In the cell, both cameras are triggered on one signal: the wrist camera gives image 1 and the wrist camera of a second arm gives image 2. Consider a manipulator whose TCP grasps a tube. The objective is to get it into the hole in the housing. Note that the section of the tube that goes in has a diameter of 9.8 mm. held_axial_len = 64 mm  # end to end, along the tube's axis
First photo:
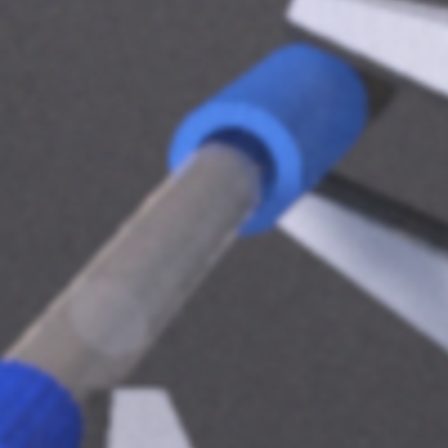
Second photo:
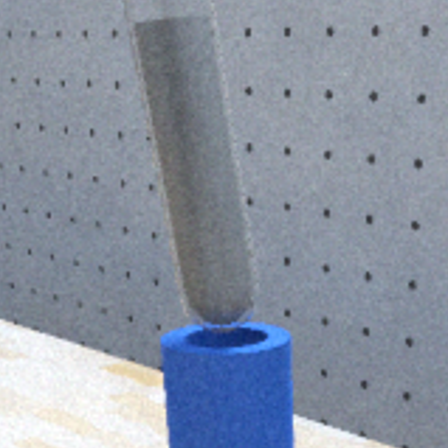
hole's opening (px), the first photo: (235, 169)
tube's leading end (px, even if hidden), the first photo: (232, 171)
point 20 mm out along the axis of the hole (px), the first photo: (173, 224)
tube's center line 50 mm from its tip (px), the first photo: (44, 394)
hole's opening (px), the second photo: (226, 337)
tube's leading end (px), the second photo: (226, 329)
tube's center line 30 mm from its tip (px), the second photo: (180, 74)
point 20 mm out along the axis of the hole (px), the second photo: (217, 171)
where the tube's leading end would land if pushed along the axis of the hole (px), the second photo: (226, 337)
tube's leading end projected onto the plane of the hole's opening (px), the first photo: (235, 168)
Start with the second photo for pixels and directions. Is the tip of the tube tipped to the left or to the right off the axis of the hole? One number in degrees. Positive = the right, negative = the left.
7
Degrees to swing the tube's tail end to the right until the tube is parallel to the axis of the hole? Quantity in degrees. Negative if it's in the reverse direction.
7
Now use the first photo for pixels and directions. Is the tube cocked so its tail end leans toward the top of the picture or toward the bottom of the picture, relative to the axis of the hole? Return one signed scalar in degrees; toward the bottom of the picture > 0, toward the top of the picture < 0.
7
